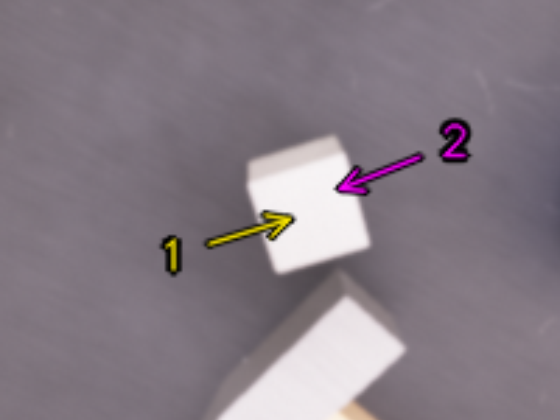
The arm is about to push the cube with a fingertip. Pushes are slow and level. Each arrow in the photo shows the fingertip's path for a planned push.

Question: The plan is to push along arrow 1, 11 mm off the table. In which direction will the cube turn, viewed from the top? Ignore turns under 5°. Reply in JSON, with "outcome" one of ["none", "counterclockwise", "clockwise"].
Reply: {"outcome": "counterclockwise"}
